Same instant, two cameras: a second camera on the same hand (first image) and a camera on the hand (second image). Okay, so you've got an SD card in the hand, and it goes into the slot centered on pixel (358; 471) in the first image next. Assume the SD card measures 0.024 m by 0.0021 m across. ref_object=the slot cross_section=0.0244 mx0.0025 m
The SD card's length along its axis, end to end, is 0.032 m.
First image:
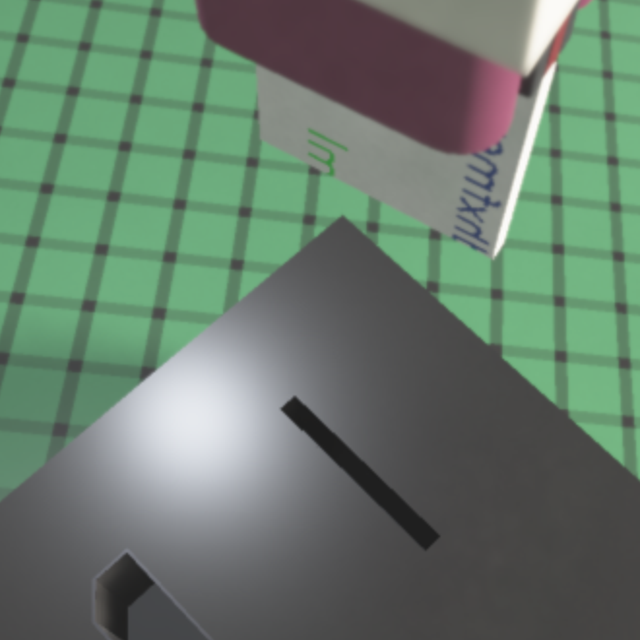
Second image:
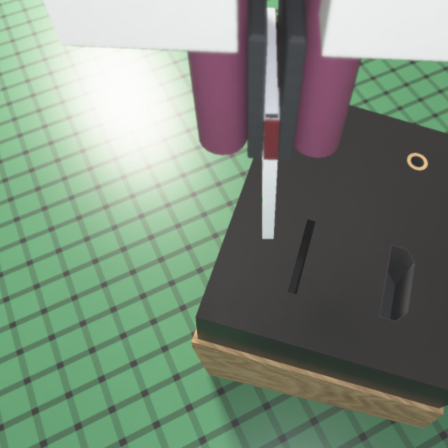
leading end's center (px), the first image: (380,191)
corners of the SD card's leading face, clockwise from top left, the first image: (272,125), (503,243), (492,260), (260,140)
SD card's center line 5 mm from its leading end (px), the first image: (383,157)
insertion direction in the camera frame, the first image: [-0.04, 0.39, 0.92]
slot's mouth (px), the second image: (302,255)
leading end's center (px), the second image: (267,189)
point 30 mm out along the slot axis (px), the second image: (323,196)
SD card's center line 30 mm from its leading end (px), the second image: (270,70)
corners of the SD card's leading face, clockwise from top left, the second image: (262,144), (271,144), (273,239), (262,239)
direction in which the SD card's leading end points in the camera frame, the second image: [-0.05, 0.47, 0.88]
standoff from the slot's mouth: 38.2 mm
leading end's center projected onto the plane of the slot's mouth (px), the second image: (253,268)
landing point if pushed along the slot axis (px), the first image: (383,358)
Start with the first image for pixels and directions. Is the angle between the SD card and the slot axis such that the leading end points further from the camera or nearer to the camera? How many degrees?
nearer, 3 degrees
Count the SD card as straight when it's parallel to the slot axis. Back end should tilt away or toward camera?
toward
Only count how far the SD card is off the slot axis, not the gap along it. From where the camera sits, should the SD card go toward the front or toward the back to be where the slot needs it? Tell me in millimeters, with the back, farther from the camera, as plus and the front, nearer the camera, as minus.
-14.2 mm
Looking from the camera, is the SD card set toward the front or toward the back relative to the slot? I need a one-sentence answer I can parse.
It is set toward the back.
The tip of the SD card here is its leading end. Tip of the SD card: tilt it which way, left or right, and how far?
4° to the right
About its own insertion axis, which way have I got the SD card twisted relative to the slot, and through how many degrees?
Counterclockwise, through 16 degrees.
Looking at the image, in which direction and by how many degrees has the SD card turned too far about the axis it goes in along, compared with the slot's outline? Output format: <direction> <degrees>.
counterclockwise 16
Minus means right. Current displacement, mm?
-3.6 mm
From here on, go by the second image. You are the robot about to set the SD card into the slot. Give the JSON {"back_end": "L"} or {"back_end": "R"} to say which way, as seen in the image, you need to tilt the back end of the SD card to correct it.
{"back_end": "R"}
